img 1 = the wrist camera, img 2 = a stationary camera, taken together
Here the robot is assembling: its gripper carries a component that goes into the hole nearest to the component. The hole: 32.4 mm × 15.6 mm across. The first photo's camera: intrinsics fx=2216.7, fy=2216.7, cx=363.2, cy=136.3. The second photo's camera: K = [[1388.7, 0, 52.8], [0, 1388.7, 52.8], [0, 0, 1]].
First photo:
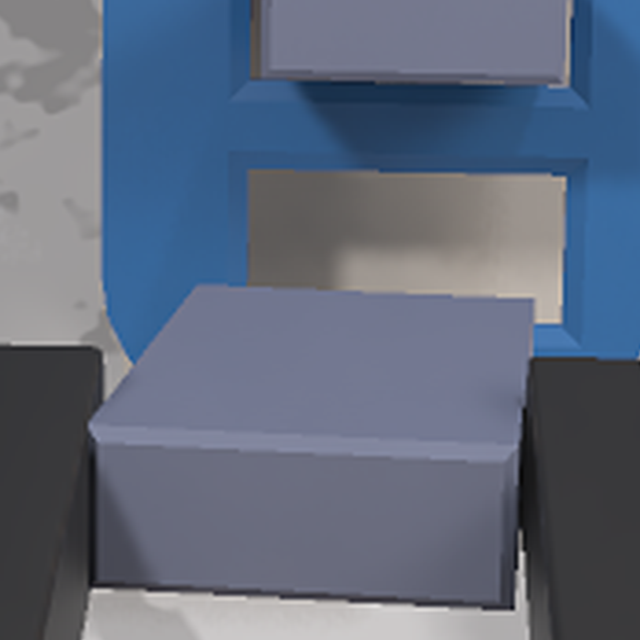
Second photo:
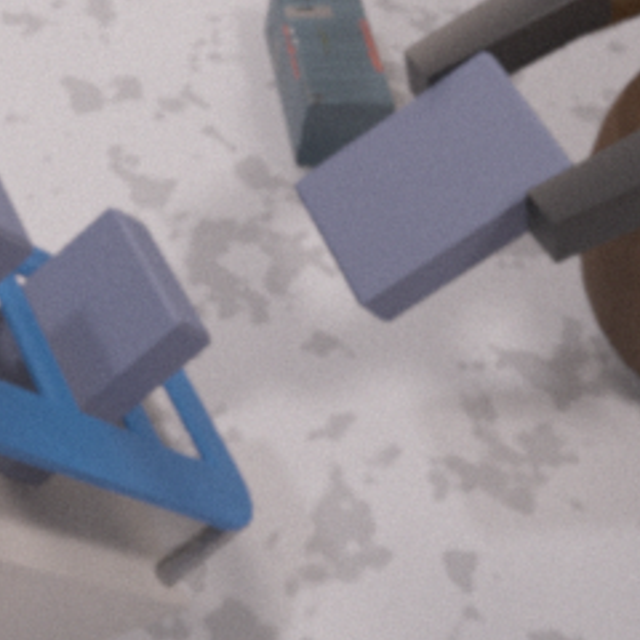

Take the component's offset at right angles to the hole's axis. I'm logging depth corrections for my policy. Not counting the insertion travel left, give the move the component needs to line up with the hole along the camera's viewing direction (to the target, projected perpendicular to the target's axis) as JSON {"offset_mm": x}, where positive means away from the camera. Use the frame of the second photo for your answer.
{"offset_mm": 0.8}
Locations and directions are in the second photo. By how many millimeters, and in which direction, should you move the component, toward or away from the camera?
0.8 mm away from the camera
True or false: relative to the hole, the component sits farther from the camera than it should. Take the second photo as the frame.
False
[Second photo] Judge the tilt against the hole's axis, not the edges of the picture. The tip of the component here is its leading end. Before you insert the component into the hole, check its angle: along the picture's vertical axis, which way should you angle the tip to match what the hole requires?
Down
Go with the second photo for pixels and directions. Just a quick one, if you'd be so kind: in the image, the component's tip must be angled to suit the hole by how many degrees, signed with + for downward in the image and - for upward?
+5.5°
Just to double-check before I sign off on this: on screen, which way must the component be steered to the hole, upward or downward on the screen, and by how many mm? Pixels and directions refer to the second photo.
Upward, 3.9 mm
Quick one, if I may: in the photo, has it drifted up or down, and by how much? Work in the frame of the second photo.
Down, 3.9 mm
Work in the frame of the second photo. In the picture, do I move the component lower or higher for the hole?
Move it higher in the picture.
